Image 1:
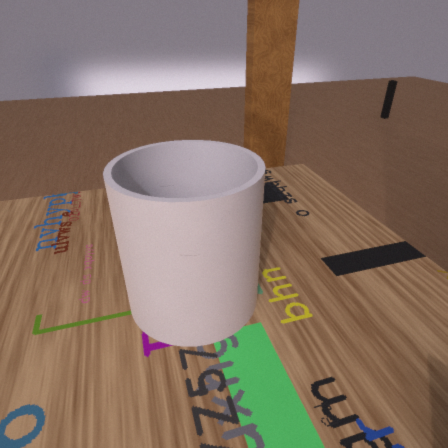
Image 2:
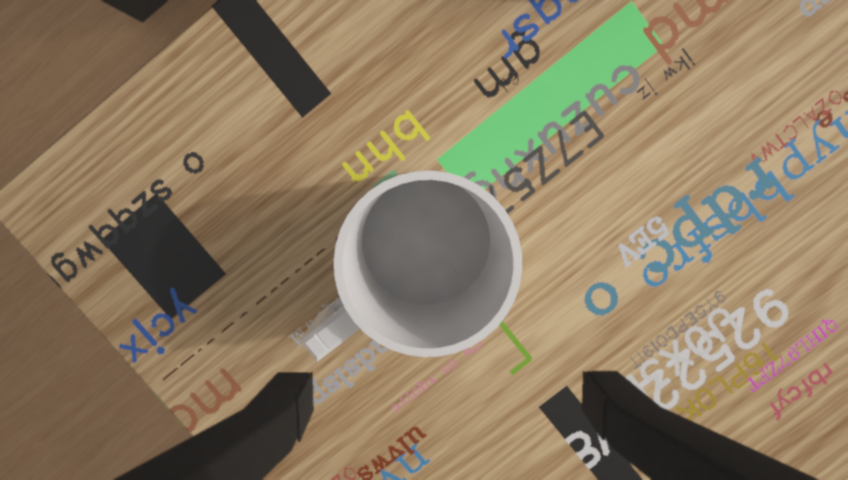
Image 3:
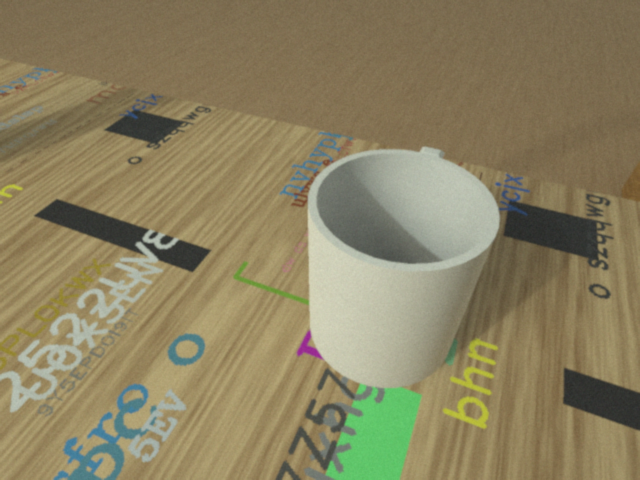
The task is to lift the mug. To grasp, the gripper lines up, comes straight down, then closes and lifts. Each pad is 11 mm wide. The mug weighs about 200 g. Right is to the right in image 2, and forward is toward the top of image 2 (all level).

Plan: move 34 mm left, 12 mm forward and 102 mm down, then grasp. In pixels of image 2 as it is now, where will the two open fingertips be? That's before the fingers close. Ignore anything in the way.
(276, 277) and (440, 277)

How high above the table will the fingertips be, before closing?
70 mm

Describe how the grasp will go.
It's held firmly, and lifts cleanly.
